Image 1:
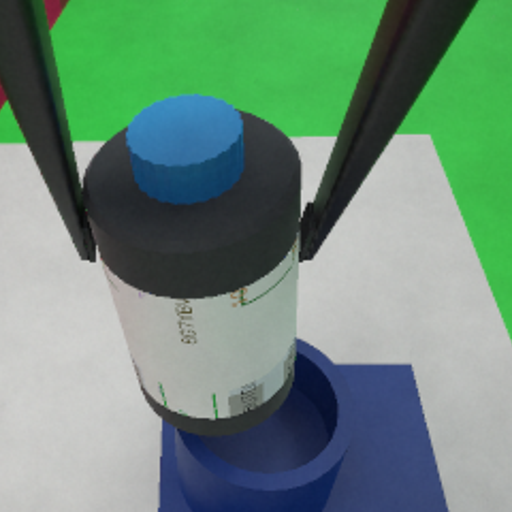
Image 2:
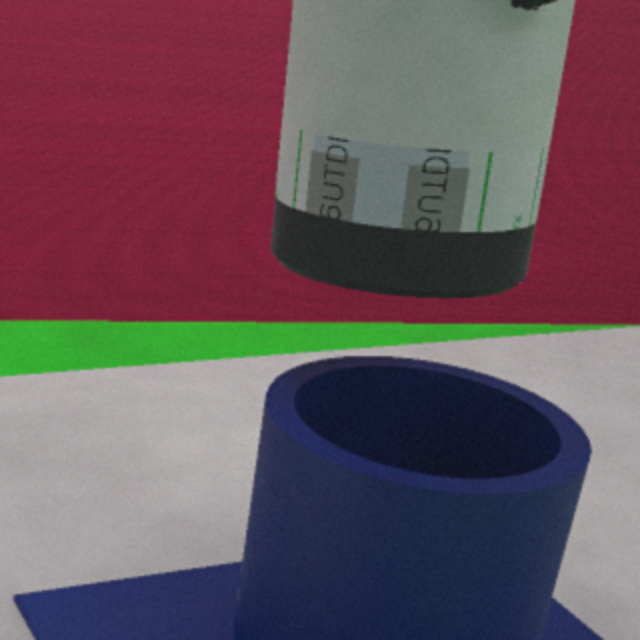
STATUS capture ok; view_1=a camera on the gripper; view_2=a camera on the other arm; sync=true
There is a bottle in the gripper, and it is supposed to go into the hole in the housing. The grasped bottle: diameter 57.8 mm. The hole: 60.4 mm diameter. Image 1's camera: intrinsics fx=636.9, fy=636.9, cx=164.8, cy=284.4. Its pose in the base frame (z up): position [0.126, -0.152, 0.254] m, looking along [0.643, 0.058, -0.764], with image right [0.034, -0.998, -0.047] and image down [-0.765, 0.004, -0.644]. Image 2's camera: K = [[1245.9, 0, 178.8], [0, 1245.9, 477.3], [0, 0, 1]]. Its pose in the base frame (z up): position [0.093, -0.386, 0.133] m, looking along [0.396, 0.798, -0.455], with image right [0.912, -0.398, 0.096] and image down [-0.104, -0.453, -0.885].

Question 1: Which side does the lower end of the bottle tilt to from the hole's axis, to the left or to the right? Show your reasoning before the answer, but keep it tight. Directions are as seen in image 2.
Lower end at (395, 268)
50 mm back along its center line: (426, 37)
If it were straight, that would be at (437, 39)
The difference has a component of 11.7 px to the left
At about 4.77 px/mm, that's 11.7 / 4.77 = 2.5 mm
Its tail end leans asin(2.5 / 50) = 3° that way, so its lower end points to the right
=> Right
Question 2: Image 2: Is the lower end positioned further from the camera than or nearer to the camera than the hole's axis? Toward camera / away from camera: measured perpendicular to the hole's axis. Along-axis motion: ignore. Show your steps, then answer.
Image 2: lower end at (395, 268), hole at (426, 417)
Image 1: lower end at (215, 367), hole at (262, 402)
Let g be the gap along the axis, d the offset away from image 2's camera, and s the offset to the right in image 2
s ≈ -13.1 mm
In image 2 it looks 32.1 mm out along the axis: 0.92 g + 0.38 d + 0.01 s = 32.1
In image 1 it looks -18.9 mm across the axis (right is positive): -0.9 d + 0.44 s = -18.9
Solving: g = 29.0 mm, d = 14.6 mm
=> Further
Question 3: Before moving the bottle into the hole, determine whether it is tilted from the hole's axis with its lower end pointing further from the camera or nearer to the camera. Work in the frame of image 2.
Nearer
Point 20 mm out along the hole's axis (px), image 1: (266, 376)
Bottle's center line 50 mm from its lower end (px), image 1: (204, 281)
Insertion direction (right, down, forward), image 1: [0.05, 0.64, 0.76]
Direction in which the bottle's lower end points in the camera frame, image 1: [0.13, 0.64, 0.75]
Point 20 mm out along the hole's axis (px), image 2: (443, 334)
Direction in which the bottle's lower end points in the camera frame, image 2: [-0.06, 0.92, 0.38]
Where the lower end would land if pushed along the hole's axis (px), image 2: (374, 384)
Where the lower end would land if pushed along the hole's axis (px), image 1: (214, 406)
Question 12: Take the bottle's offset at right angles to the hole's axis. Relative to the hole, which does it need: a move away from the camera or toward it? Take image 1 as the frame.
away
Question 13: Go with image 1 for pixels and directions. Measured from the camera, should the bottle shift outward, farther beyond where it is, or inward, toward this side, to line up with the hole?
Outward
